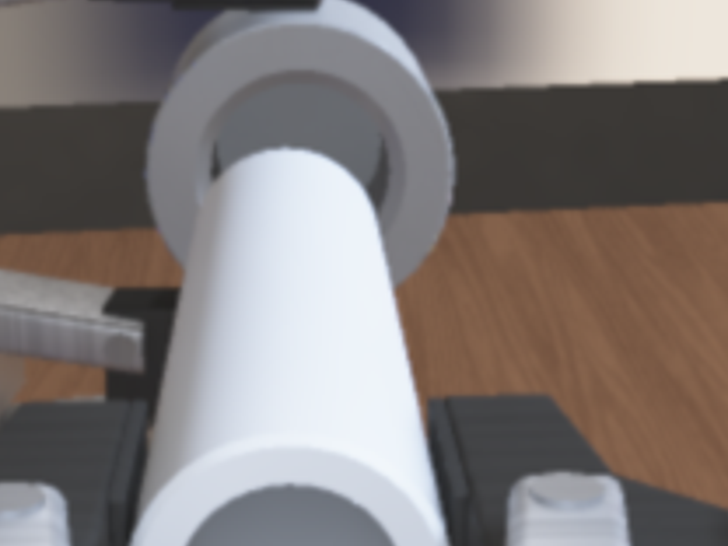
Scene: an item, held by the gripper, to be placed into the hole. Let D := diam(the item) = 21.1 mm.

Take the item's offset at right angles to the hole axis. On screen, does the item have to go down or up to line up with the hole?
Up
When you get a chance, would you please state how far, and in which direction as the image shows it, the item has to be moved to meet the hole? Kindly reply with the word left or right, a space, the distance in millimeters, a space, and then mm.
right 2.0 mm
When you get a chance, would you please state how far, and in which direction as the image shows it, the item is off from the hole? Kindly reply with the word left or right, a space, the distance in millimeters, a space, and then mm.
left 2.0 mm
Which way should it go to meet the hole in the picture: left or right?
Right
